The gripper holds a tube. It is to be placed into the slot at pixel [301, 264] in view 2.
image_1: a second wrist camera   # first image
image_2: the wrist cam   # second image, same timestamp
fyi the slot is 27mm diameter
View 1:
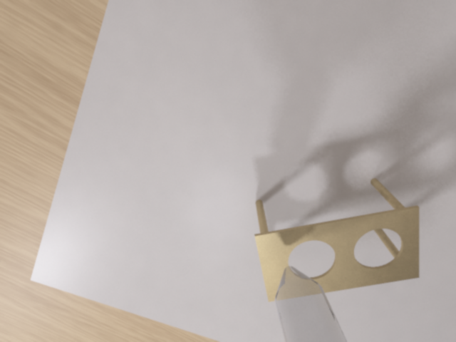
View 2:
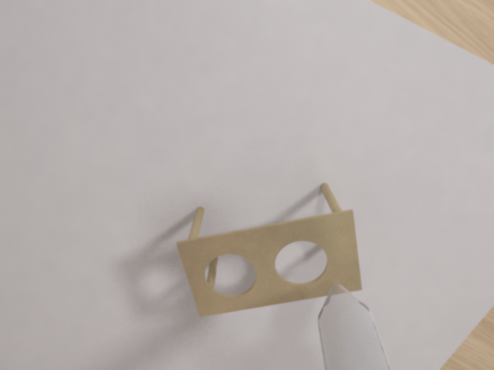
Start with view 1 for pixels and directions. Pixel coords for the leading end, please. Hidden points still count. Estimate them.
(289, 270)
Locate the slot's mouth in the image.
(312, 260)
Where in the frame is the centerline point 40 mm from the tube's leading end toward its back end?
(311, 331)
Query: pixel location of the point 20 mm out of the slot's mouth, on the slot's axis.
(320, 284)
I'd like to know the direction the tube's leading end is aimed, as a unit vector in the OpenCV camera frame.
[-0.06, -0.36, 0.93]
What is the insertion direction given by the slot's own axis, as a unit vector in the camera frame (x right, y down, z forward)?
[0.00, -0.38, 0.92]
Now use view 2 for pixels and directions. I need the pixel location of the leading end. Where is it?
(337, 288)
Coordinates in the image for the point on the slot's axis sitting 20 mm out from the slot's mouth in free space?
(307, 288)
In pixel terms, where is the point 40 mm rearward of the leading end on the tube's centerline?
(354, 356)
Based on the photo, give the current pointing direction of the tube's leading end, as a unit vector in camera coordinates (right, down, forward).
[0.06, -0.39, 0.92]
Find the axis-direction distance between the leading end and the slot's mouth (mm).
14.4 mm
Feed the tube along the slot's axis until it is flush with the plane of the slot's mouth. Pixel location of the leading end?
(330, 271)
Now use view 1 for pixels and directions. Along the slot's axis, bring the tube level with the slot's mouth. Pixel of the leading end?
(285, 253)
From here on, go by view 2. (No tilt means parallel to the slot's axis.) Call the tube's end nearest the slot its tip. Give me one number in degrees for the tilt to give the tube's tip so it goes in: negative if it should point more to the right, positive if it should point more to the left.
+4°
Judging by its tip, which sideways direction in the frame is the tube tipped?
Right
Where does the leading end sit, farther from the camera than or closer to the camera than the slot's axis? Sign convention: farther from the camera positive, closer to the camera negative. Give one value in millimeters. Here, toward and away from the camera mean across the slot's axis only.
9.0
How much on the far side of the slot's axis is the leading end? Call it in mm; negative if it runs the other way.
9.0
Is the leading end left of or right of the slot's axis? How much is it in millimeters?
Right, 13.3 mm
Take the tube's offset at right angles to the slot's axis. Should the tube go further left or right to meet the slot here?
left
